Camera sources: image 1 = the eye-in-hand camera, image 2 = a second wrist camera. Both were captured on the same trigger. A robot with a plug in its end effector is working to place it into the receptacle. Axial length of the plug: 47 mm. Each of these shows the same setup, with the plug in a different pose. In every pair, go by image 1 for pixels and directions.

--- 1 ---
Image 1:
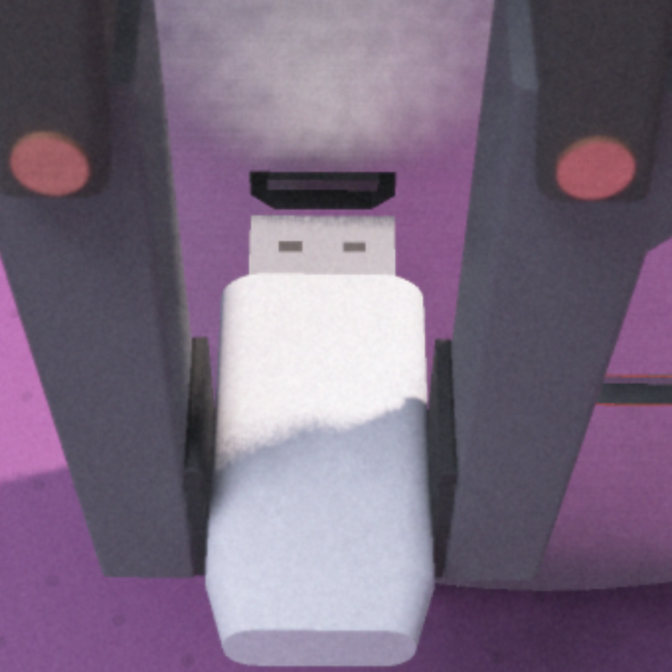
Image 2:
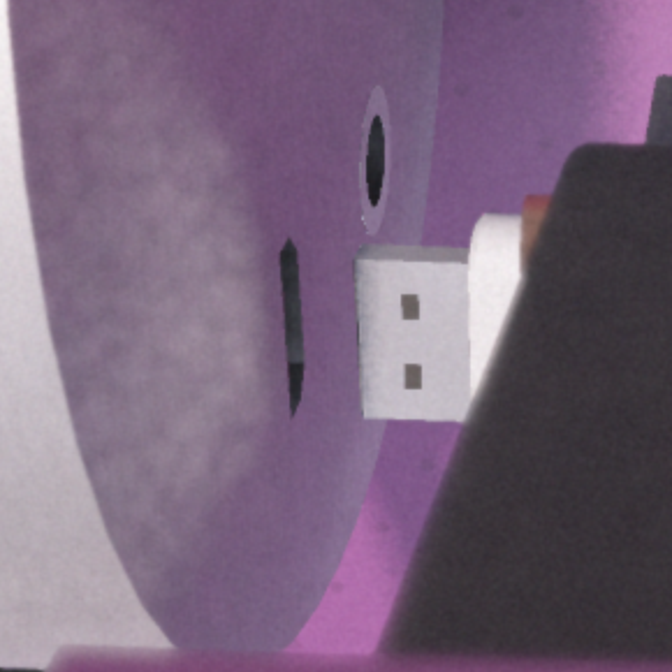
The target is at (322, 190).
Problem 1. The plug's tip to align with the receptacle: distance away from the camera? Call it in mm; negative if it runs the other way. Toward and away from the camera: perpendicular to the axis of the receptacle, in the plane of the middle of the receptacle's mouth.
0.0
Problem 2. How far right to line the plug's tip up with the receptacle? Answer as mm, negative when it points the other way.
0.0
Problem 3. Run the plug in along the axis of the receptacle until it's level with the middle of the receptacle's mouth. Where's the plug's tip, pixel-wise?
(322, 190)
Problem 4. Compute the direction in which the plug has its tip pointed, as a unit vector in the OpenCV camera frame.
[0.00, -0.85, 0.52]

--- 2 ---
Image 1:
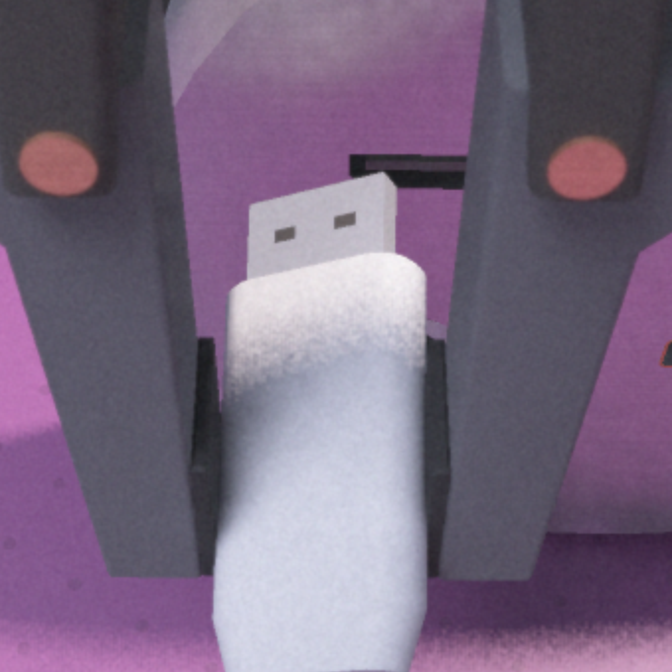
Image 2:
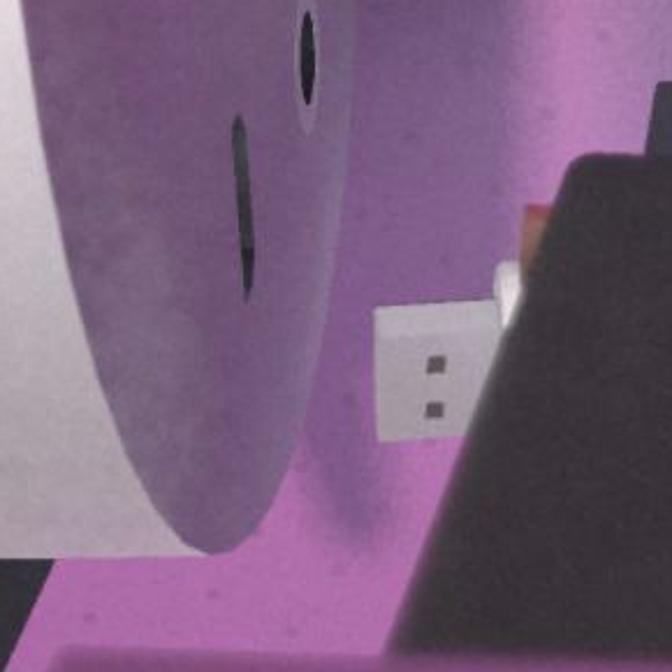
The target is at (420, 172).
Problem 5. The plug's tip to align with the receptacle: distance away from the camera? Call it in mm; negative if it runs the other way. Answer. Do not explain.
8.6
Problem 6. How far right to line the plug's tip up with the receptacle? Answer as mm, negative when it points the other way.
9.3
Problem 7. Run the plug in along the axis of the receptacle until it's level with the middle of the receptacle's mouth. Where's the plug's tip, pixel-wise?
(326, 114)
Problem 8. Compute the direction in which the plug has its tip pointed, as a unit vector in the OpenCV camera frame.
[0.02, -0.95, 0.30]

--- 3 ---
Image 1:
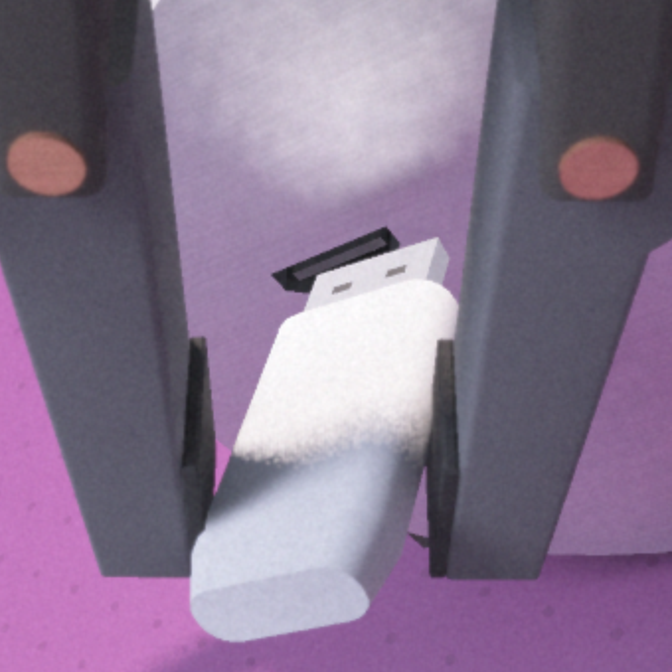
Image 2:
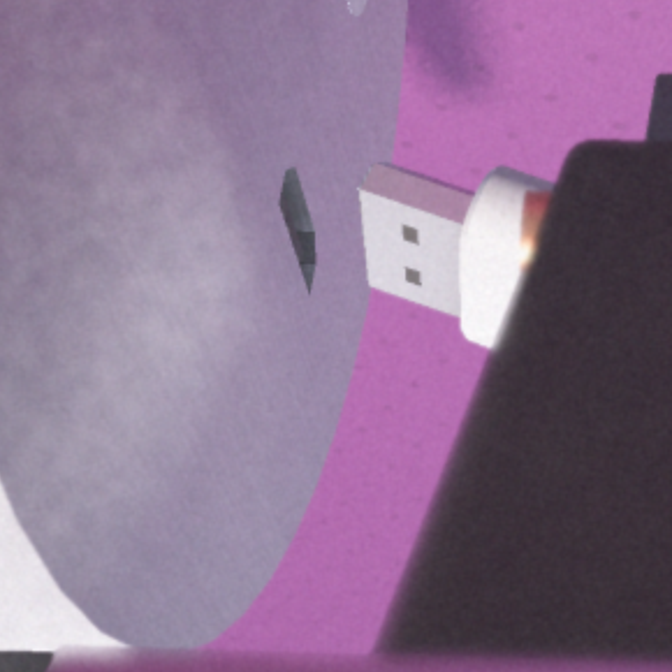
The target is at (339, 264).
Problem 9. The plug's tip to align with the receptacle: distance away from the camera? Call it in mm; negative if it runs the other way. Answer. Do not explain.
7.5
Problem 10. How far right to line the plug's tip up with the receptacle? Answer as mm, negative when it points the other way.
-5.0
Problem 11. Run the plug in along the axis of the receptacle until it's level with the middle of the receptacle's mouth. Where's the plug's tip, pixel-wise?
(385, 215)
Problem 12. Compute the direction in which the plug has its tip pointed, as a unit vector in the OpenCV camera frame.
[0.22, -0.71, 0.67]

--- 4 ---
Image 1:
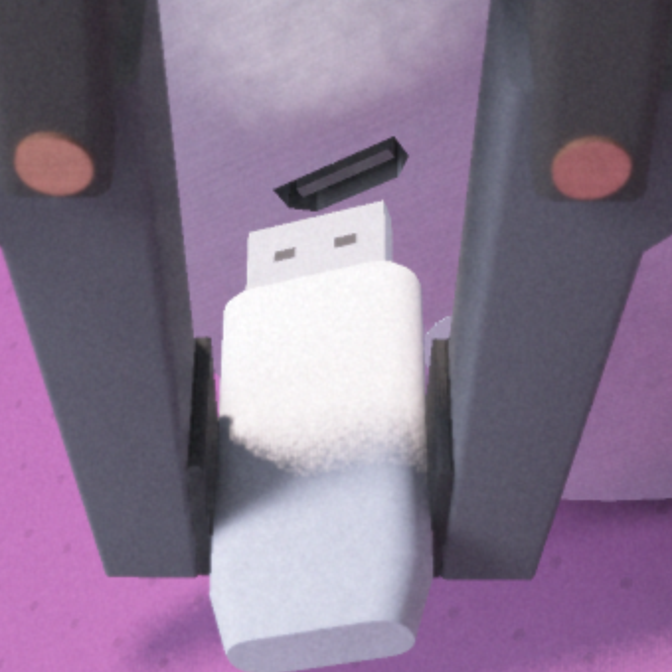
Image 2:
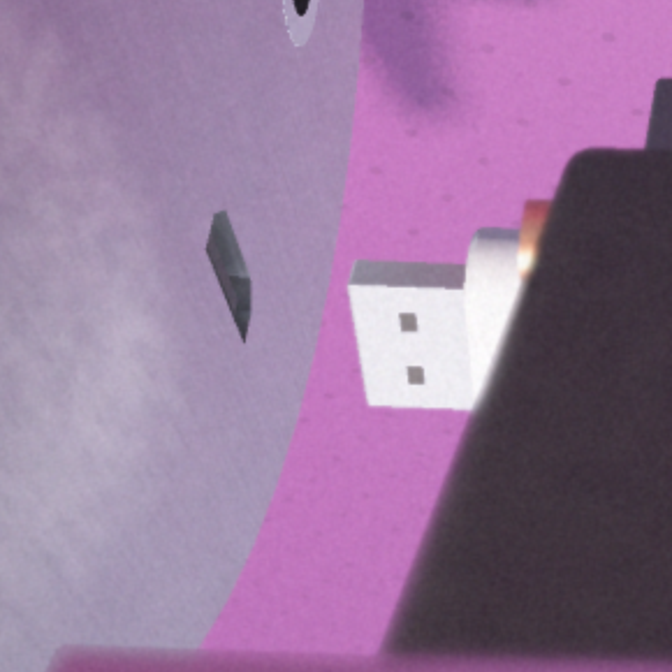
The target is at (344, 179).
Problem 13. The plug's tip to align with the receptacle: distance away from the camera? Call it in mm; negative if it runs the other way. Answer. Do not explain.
4.0
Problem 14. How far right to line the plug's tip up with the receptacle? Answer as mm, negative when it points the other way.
2.3
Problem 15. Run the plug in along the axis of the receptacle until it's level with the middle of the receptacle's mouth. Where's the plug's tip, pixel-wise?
(323, 150)
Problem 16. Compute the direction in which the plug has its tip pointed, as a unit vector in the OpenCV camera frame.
[0.00, -0.85, 0.52]
